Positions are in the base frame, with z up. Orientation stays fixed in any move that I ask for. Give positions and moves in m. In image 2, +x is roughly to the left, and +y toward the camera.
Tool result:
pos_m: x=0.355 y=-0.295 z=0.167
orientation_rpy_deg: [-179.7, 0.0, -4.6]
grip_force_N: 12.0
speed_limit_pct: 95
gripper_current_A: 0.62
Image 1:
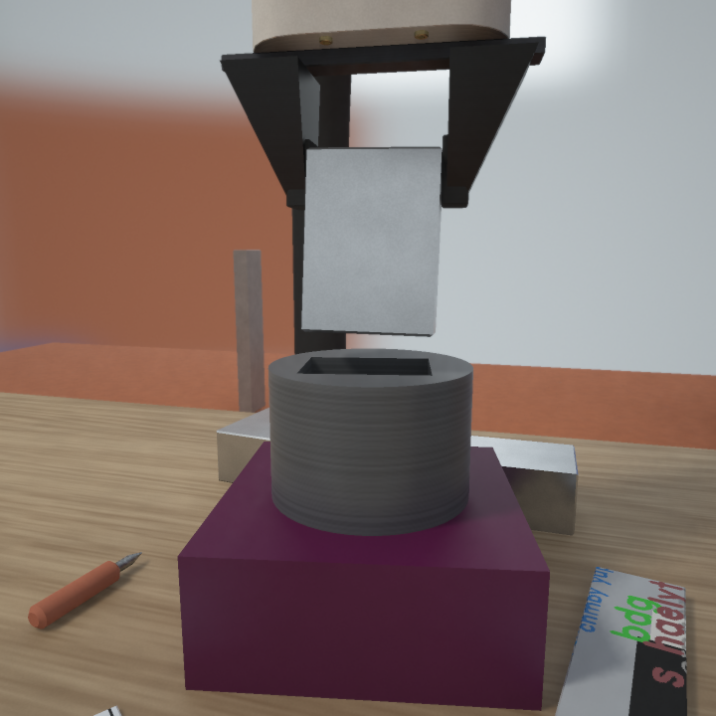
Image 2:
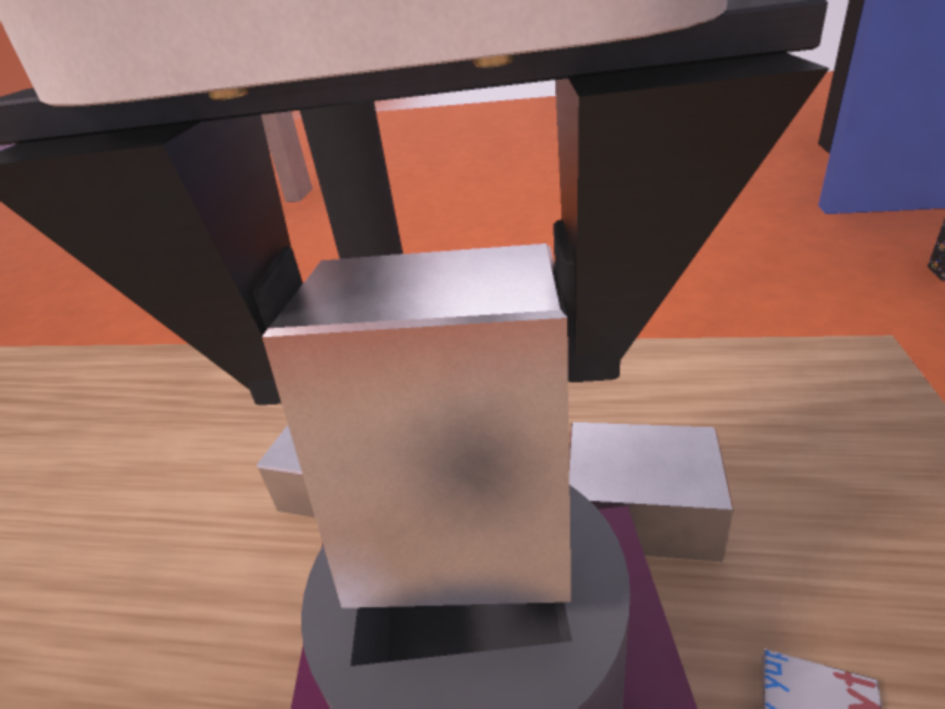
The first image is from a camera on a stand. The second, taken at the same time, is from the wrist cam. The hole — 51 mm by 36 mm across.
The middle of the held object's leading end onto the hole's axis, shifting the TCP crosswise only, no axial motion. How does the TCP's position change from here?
x=0.002 y=0.001 z=0.000
